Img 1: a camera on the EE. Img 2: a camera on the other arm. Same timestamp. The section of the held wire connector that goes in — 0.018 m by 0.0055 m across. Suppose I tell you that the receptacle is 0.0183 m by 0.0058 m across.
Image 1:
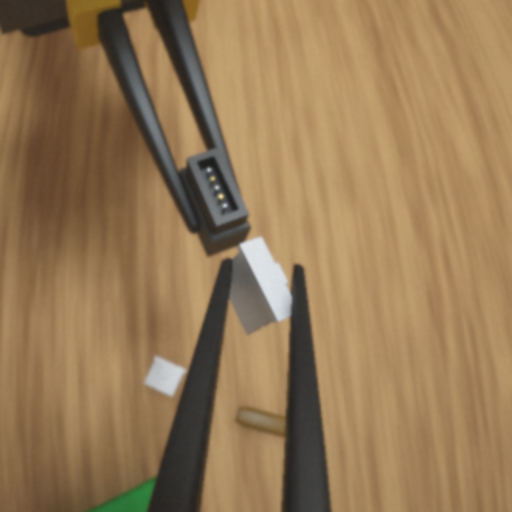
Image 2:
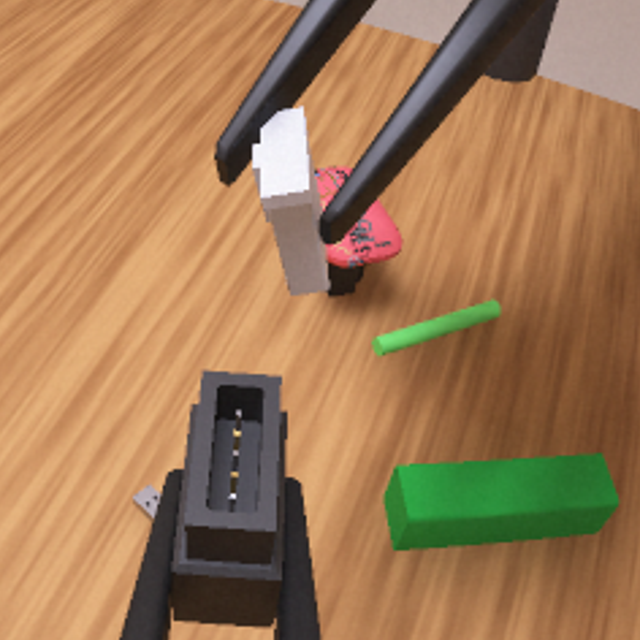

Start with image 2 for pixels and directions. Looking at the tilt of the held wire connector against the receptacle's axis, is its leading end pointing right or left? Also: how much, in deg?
right, 15°

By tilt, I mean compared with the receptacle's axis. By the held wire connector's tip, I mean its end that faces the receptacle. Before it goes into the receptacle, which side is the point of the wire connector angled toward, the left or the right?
It's angled toward the right.

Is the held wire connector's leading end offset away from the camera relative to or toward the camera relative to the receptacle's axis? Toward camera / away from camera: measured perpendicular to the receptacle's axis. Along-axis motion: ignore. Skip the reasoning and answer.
away

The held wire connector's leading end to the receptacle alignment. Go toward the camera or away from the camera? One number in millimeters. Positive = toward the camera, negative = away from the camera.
33.4

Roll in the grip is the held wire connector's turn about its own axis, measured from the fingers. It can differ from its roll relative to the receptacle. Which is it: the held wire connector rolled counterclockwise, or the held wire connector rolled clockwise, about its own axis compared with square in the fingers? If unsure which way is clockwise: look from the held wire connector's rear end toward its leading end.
counterclockwise

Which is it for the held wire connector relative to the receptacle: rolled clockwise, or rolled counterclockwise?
counterclockwise

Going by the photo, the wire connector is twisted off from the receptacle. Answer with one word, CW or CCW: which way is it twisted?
CCW

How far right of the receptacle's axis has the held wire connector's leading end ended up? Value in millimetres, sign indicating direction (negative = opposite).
6.3
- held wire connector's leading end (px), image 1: (239, 300)
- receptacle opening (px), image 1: (217, 185)
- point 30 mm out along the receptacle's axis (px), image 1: (230, 128)
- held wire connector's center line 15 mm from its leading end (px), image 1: (264, 282)
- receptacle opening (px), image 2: (236, 445)
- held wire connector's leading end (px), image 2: (307, 251)
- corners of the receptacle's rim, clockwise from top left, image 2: (217, 384), (264, 387), (257, 513), (205, 510)
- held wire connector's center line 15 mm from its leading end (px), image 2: (287, 166)
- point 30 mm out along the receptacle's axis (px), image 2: (250, 254)
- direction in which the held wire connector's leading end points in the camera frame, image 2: [0.24, 0.69, 0.68]
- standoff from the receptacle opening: 1.8 mm
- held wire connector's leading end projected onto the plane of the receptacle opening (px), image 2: (306, 261)
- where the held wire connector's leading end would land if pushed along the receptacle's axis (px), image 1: (238, 302)
